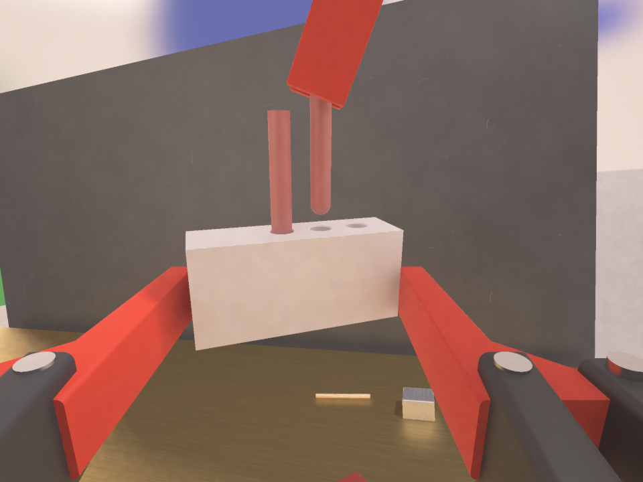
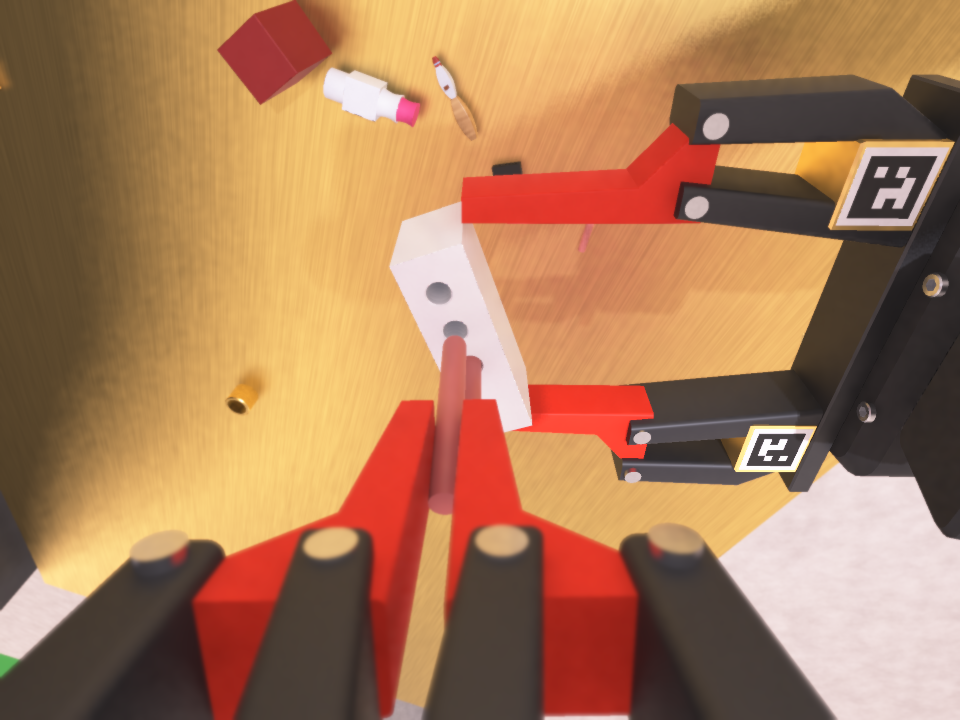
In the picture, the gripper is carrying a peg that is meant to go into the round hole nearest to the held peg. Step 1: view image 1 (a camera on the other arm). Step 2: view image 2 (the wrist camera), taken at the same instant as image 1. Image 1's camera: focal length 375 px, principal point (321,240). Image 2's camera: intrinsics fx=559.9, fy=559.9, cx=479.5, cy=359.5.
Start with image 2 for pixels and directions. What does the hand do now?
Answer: It's lined up and straight, so guide it straight in.
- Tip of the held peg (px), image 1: (320,214)
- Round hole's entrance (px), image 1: (320,228)
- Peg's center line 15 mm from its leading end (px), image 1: (320,151)
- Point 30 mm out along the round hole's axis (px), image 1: (320,98)
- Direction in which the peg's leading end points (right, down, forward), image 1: [0.00, 0.96, 0.28]
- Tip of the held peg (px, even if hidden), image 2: (455,340)
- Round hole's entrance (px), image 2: (455,331)
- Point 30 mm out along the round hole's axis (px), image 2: (449,428)
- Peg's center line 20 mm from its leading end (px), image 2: (451,403)
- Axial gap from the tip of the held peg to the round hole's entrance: 3 mm
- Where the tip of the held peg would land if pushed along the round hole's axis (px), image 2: (455,331)
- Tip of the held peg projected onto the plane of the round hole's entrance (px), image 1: (320,228)
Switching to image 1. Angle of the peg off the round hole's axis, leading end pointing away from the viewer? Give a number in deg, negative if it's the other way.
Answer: 0
